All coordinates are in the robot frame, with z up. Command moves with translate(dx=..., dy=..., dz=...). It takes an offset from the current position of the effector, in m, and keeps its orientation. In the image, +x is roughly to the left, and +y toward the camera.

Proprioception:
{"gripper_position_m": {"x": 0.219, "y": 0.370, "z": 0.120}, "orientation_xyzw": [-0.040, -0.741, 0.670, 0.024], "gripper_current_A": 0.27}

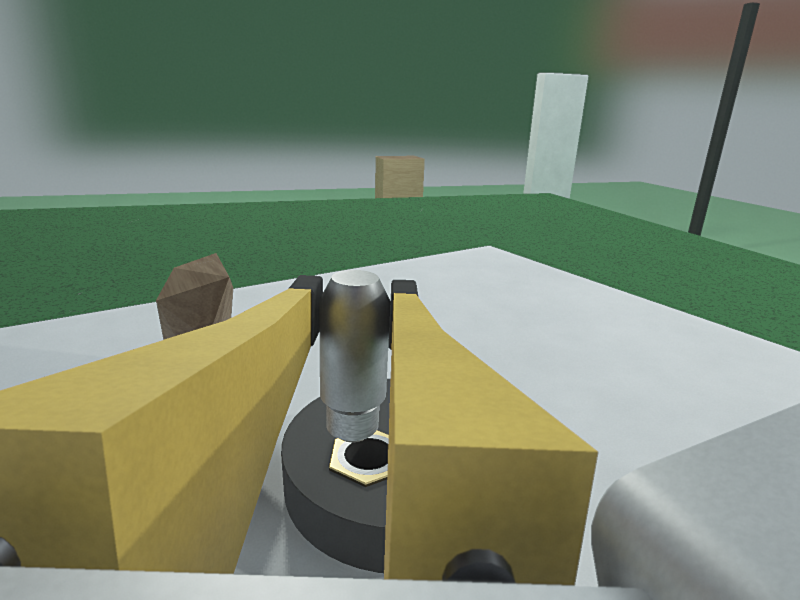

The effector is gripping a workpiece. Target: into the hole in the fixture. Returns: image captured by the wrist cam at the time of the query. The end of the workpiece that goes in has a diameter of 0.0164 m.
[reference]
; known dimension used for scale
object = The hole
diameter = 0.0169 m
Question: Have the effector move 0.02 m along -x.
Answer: translate(dx=-0.020, dy=0.000, dz=0.000)

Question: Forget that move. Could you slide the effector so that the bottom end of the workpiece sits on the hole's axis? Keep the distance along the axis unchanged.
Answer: translate(dx=-0.006, dy=-0.008, dz=0.000)

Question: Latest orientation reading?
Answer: [-0.040, -0.741, 0.670, 0.024]
